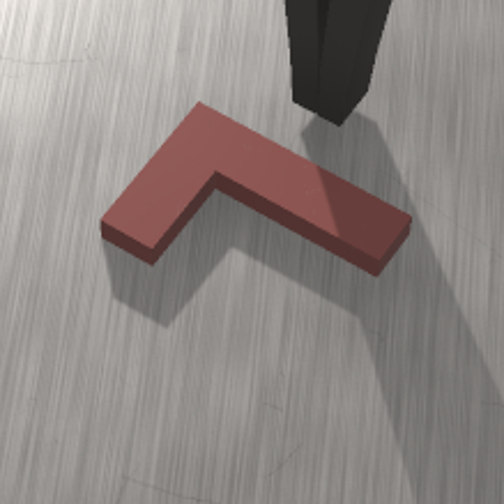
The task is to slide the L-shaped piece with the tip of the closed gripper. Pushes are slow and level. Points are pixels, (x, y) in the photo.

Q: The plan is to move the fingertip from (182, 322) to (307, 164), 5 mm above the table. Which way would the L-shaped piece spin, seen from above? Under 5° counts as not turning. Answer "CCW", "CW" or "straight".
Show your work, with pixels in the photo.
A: In the photo, it goes mostly up.
The center of mass is at (247, 193).
The push's line passes right of the center of mass.
Pushing up, right of the center of mass, turns it counterclockwise.
Answer: CCW
